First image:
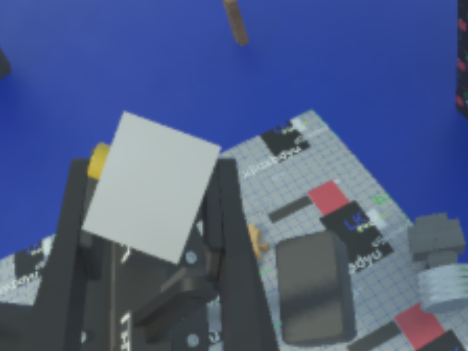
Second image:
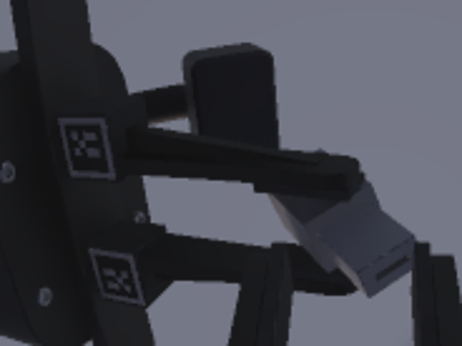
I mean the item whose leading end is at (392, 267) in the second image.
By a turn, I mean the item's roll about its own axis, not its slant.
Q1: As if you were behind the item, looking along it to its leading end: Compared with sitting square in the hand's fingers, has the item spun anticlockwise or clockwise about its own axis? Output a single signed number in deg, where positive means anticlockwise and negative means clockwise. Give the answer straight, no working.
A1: -20
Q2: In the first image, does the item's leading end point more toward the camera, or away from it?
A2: away
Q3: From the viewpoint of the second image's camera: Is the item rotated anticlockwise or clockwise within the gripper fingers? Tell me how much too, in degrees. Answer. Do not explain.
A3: anticlockwise, 20°
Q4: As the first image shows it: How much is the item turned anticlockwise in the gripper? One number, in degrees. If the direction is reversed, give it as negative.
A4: -20
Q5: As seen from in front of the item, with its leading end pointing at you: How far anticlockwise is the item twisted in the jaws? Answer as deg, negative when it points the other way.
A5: 20
